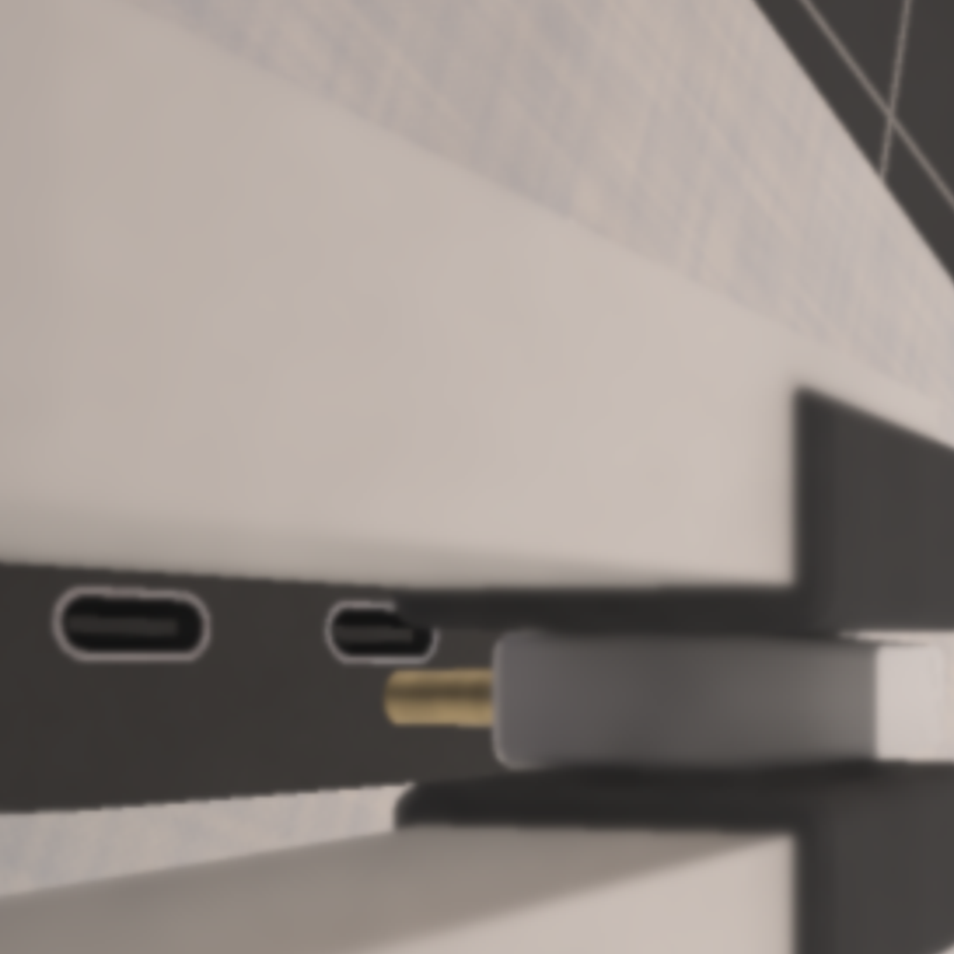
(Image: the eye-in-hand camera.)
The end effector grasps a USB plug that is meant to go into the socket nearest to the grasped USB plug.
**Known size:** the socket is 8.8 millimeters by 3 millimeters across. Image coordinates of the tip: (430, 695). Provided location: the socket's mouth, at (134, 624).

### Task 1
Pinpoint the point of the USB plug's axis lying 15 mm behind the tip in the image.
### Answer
(714, 697)

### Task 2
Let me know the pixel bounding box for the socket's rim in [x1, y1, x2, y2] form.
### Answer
[60, 594, 203, 653]

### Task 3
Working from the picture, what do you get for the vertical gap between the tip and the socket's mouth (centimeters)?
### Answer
1.8

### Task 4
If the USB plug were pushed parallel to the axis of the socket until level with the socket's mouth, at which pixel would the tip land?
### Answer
(157, 706)

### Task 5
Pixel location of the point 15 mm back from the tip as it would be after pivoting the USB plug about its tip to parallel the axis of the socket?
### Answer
(689, 685)

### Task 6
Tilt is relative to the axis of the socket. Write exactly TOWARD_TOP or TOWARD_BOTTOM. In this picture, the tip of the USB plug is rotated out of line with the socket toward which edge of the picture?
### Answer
TOWARD_TOP

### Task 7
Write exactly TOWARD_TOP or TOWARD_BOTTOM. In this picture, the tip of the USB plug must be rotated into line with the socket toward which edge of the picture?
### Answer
TOWARD_BOTTOM

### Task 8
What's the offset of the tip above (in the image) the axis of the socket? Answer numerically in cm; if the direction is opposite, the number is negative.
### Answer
-0.4

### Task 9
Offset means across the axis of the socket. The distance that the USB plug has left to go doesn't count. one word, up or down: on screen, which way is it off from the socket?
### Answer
down

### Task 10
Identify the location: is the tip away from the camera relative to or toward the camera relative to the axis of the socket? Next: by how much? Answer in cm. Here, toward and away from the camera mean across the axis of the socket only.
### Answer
0.1 cm away

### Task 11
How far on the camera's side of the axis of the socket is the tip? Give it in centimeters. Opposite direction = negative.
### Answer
-0.1

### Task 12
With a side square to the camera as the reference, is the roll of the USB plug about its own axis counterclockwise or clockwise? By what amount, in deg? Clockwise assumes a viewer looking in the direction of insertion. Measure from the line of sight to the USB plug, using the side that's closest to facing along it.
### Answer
2° counterclockwise

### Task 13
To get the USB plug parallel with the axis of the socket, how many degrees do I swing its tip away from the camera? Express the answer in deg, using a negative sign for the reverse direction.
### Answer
9

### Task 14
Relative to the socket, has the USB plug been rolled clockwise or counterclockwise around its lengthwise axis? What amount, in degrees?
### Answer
1° counterclockwise
